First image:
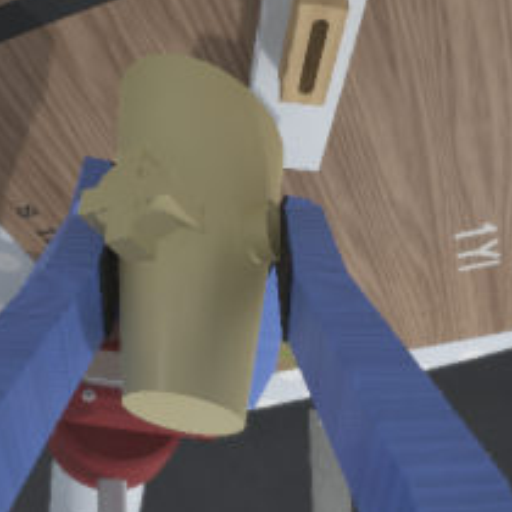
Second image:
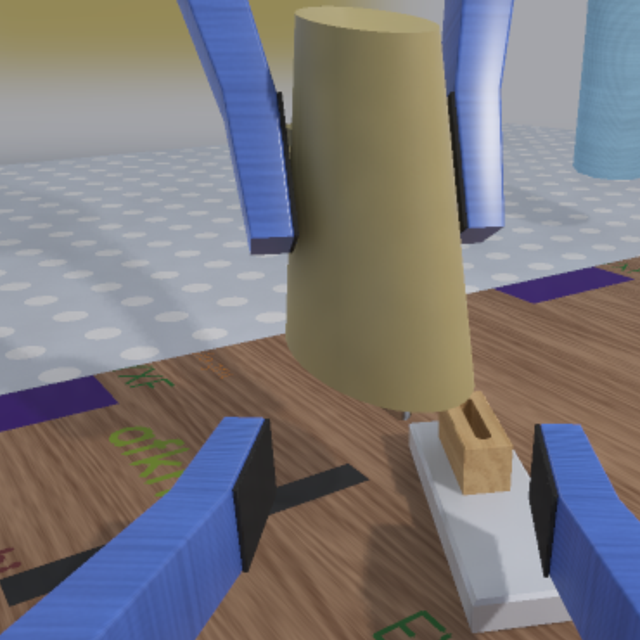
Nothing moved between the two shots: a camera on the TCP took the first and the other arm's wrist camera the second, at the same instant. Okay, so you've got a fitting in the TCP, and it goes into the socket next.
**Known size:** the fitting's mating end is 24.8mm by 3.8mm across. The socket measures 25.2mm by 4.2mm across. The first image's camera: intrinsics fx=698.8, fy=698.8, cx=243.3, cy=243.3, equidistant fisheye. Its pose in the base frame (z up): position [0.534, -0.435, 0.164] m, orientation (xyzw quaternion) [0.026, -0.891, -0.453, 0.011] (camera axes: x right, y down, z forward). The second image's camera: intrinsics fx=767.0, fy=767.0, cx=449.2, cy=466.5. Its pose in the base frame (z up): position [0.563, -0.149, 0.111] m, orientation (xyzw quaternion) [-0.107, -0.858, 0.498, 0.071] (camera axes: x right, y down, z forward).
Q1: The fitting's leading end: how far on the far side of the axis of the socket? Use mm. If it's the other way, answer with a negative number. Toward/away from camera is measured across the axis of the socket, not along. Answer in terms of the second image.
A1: -11
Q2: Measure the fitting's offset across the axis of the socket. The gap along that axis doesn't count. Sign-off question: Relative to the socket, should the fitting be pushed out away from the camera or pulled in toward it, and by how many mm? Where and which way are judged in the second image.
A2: Out away from the camera, 11 mm
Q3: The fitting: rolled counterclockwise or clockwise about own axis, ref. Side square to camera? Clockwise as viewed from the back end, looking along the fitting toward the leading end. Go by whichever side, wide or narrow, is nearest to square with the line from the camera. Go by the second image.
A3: counterclockwise
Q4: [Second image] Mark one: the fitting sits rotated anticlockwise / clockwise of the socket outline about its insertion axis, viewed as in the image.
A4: anticlockwise
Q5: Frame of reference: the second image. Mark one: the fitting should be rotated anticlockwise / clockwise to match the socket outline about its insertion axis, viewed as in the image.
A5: clockwise
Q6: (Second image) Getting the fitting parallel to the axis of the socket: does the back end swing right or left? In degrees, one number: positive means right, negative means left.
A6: -1
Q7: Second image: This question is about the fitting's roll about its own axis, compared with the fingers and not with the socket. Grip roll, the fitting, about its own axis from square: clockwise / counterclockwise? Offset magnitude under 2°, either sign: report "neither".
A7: counterclockwise
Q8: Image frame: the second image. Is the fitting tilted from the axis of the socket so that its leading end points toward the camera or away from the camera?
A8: away
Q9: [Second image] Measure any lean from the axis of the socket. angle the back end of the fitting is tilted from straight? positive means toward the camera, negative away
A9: +8°
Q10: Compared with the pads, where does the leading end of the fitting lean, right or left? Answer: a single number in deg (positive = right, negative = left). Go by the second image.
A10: 1
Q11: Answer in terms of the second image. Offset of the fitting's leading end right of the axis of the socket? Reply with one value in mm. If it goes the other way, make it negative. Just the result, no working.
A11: -24
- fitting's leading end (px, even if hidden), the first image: x=208, y=94
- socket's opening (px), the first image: x=312, y=58
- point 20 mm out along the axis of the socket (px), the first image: x=318, y=111
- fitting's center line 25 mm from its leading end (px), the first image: x=202, y=177
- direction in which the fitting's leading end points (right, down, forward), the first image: [0.03, -0.88, 0.48]
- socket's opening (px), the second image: x=473, y=417
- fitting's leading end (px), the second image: x=377, y=398
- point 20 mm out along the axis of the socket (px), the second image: x=476, y=345
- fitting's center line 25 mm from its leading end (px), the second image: x=374, y=303
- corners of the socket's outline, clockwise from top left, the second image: x=456, y=398, x=470, y=397, x=493, y=438, x=476, y=439
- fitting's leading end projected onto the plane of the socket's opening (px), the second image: x=378, y=435
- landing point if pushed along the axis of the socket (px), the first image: x=210, y=67
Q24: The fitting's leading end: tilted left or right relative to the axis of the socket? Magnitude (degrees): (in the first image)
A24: 2° right
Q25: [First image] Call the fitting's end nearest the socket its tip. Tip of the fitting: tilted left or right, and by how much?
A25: Right by 2°
